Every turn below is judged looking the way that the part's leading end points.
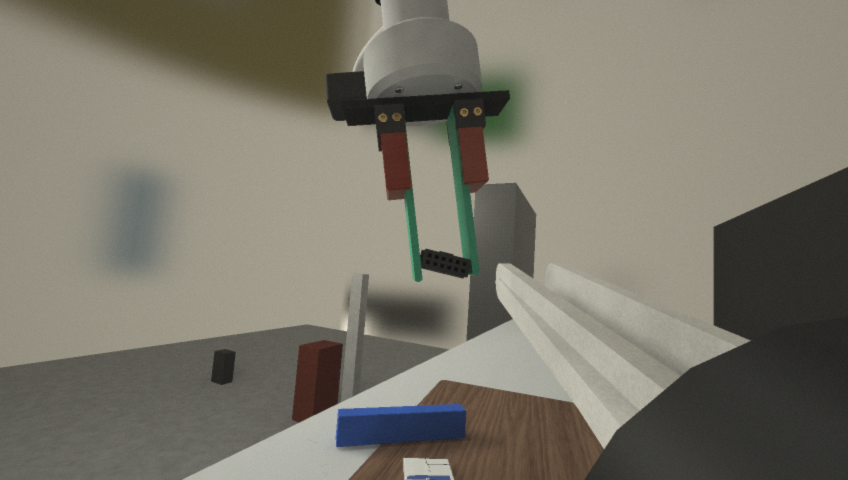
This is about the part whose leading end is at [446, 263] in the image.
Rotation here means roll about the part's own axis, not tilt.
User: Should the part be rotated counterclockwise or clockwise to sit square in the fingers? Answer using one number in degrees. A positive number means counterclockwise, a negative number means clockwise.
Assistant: -20.0
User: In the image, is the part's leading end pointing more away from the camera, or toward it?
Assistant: Toward
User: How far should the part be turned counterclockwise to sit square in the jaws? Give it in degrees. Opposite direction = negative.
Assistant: -20.0
